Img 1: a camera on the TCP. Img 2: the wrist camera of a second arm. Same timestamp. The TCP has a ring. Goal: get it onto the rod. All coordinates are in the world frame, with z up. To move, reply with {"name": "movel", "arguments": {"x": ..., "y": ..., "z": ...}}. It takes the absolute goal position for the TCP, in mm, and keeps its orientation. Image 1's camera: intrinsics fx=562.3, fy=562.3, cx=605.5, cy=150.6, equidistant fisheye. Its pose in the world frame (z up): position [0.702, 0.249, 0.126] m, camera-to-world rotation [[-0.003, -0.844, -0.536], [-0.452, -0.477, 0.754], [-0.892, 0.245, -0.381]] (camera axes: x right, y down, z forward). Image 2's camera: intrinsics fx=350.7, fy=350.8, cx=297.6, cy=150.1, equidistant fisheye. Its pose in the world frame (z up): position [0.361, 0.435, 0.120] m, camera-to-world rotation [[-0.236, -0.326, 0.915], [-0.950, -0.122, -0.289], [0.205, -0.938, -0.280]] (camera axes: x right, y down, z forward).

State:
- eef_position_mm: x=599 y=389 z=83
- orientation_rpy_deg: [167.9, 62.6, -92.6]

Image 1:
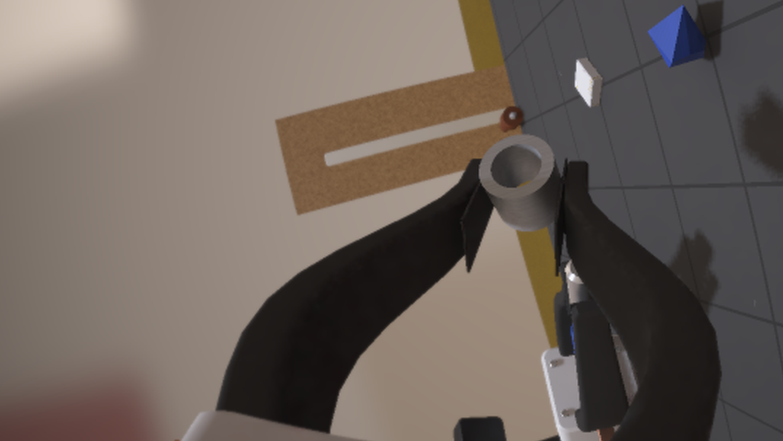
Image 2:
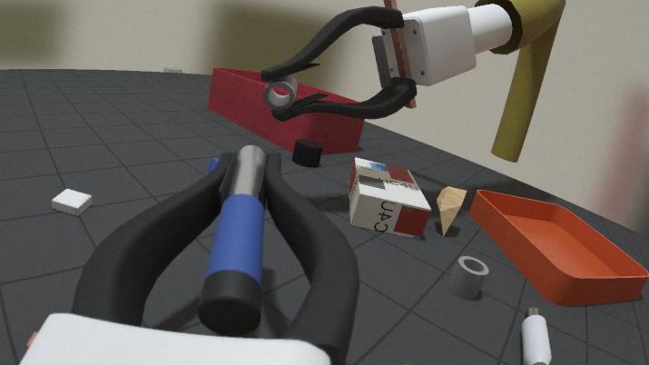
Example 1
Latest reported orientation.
[167.9, 62.6, -92.6]
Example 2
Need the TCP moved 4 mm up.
{"name": "movel", "arguments": {"x": 599, "y": 389, "z": 87}}
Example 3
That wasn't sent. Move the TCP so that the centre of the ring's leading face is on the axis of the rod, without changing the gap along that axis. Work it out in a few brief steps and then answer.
Now at x=599 y=389 z=83
Move by x=4 y=11 z=-19
x: 599 + 4 = 603
y: 389 + 11 = 400
z: 83 - 19 = 64
Answer: {"name": "movel", "arguments": {"x": 603, "y": 400, "z": 64}}
